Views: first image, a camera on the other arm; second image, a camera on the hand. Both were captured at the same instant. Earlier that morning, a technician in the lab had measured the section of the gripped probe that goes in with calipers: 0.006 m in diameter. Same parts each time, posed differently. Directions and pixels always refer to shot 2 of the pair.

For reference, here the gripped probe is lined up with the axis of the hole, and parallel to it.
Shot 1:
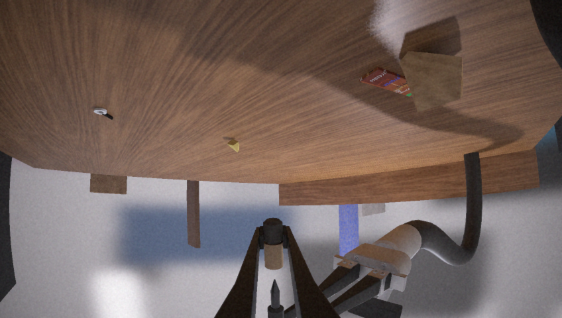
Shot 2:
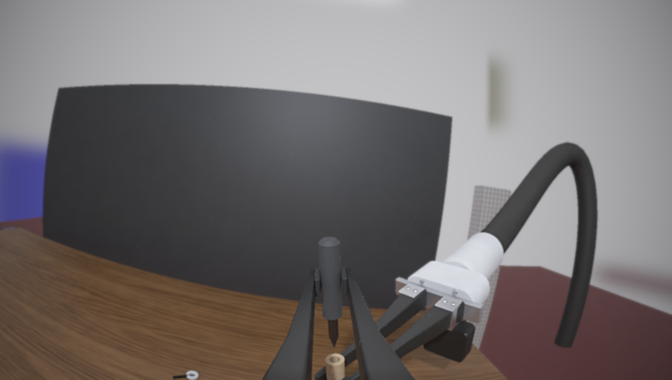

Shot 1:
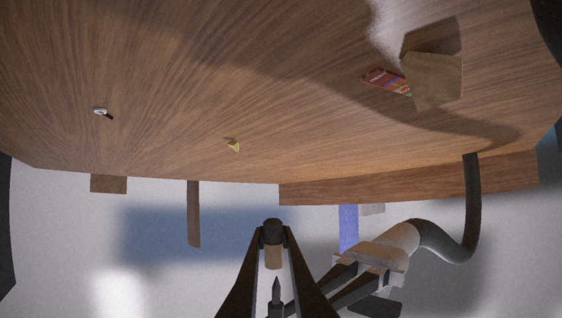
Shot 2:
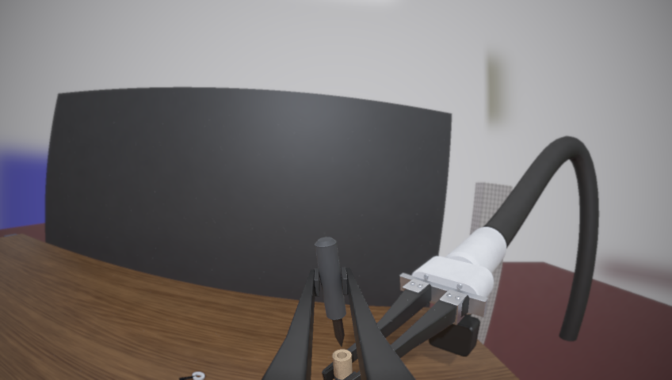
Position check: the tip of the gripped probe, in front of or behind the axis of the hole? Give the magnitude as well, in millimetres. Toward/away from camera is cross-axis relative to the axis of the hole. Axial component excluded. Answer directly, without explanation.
in front, 1.7 mm
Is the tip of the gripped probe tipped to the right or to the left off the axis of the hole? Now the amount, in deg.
right, 4°
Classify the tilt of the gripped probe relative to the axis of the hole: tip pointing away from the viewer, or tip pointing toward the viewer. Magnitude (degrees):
0°
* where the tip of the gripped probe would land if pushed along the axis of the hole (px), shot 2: (342, 356)

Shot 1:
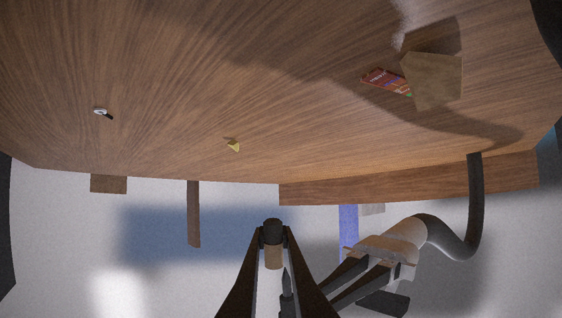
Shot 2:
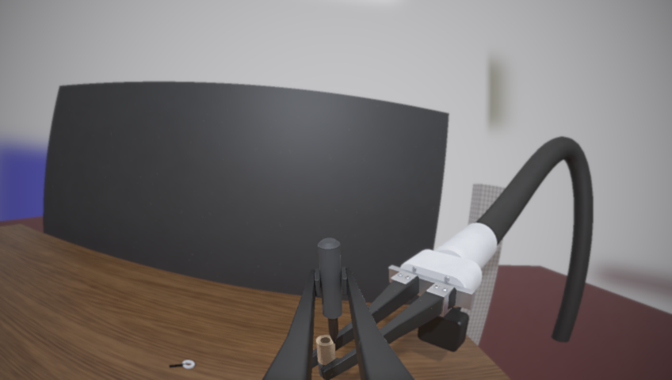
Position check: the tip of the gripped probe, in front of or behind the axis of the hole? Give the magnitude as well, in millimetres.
in front, 4.4 mm
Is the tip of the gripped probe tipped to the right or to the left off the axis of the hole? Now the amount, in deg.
0°
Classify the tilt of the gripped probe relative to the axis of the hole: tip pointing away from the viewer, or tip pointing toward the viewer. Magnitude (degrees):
away, 5°
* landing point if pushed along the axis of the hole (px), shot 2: (334, 344)
